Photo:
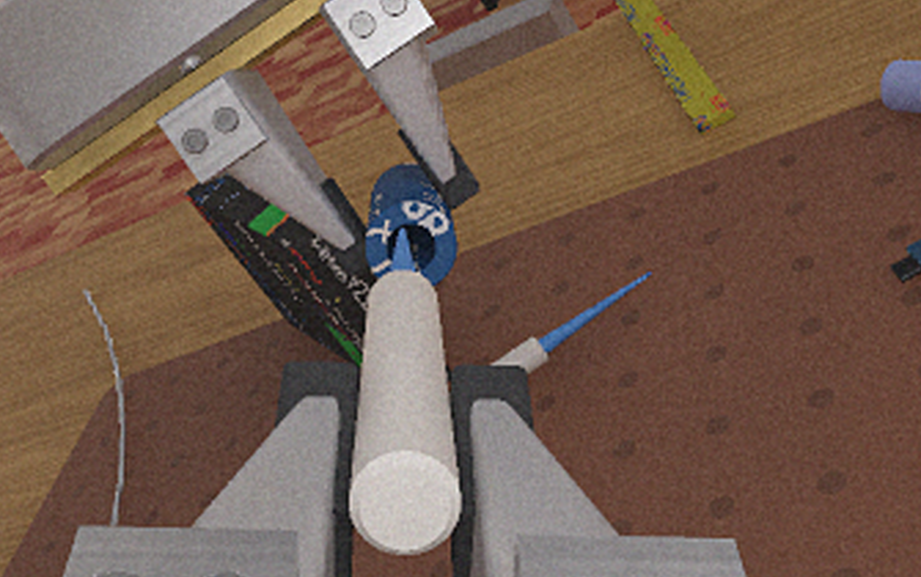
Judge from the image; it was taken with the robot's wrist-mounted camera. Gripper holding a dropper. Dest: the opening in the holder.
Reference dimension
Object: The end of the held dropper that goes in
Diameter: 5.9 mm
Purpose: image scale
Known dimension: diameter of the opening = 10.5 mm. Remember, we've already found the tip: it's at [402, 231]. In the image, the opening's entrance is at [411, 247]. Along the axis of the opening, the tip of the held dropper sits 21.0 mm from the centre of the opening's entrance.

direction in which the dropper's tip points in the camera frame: [0.00, -0.18, 0.98]

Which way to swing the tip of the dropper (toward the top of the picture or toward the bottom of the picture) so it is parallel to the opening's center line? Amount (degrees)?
0 degrees
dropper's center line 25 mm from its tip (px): [402, 264]
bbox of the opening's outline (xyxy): [386, 223, 436, 272]
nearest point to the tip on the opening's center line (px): [412, 273]

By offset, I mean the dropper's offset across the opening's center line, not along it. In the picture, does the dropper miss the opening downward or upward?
It misses upward in the picture.

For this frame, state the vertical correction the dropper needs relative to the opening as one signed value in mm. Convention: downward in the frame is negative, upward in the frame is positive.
-8.2 mm
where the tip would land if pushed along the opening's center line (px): [401, 209]
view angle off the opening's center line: 14 degrees
